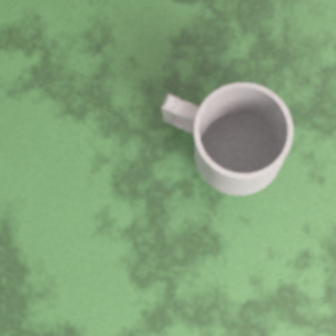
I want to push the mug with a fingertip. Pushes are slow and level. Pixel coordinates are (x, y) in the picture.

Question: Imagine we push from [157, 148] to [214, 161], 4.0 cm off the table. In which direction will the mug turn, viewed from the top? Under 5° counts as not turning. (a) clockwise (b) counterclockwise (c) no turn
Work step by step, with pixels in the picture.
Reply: In the picture, it goes mostly right.
The center of mass is at [233, 140].
The push's line passes below the center of mass.
Pushing right, below the center of mass, turns it counterclockwise.
Answer: b
